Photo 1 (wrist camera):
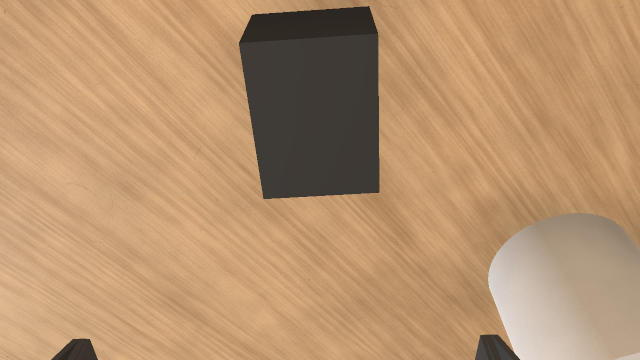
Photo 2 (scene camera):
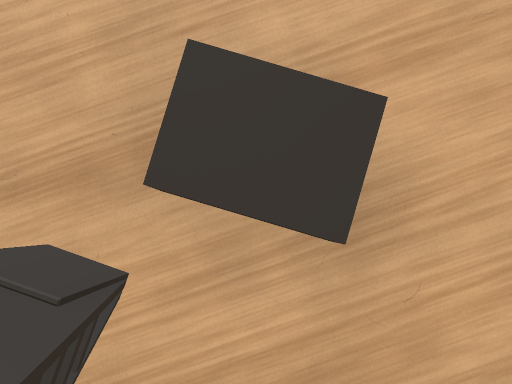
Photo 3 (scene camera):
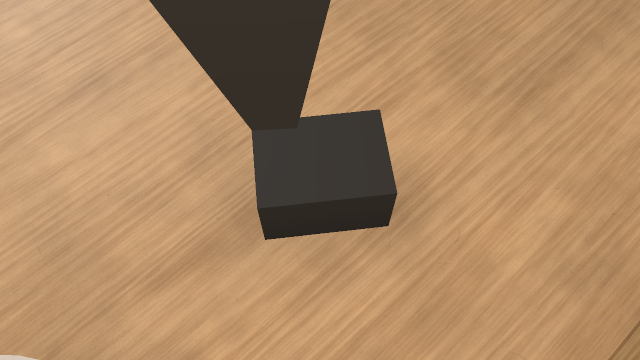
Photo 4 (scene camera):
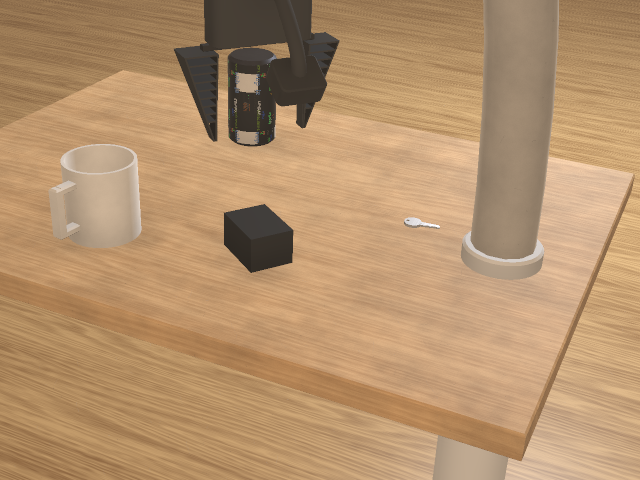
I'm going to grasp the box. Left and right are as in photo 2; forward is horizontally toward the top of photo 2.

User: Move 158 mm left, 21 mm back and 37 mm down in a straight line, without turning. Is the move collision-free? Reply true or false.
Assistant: true
